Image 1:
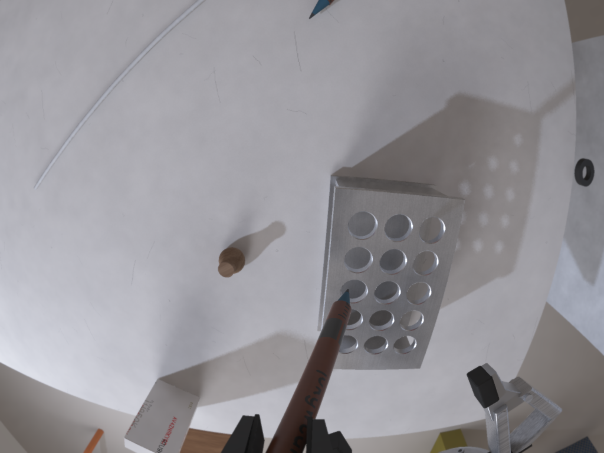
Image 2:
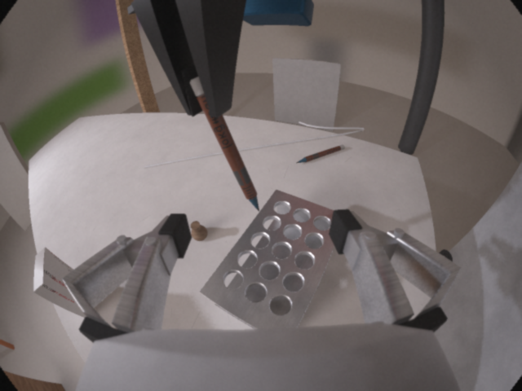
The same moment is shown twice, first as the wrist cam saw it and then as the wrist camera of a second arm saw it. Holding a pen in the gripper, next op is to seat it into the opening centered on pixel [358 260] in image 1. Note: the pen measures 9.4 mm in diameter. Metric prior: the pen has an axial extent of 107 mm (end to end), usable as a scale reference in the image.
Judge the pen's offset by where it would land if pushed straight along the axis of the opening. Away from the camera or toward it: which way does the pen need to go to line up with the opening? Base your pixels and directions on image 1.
toward
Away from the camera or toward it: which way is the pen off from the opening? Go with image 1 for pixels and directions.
away
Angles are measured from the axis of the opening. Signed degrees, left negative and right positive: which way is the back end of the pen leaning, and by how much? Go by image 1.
-15.1°
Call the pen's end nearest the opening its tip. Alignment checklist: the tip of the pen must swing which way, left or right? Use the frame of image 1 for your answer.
left
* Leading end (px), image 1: [348, 289]
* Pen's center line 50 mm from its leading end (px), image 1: [324, 356]
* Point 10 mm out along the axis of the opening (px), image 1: [360, 267]
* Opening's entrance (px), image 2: [271, 222]
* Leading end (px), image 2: [258, 211]
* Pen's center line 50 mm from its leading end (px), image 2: [234, 159]
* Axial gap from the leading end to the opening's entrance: 21 mm
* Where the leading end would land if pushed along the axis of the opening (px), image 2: [260, 226]
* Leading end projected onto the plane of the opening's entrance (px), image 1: [344, 271]
